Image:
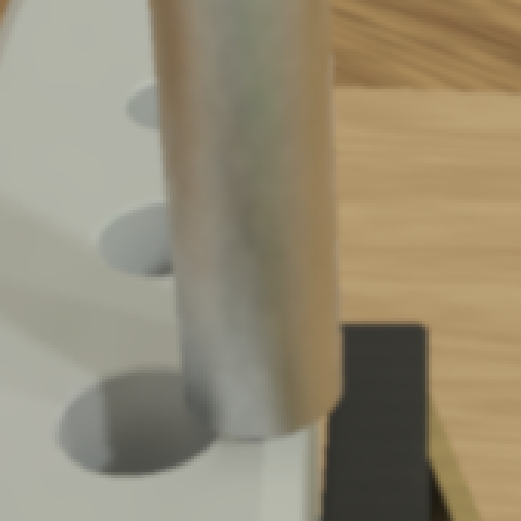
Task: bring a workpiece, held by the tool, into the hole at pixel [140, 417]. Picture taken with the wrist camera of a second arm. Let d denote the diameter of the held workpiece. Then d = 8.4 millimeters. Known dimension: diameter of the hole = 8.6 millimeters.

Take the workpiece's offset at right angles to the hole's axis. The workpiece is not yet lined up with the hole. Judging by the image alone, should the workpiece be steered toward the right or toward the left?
Toward the left

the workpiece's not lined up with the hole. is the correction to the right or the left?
to the left

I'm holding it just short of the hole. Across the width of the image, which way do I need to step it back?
To the left.
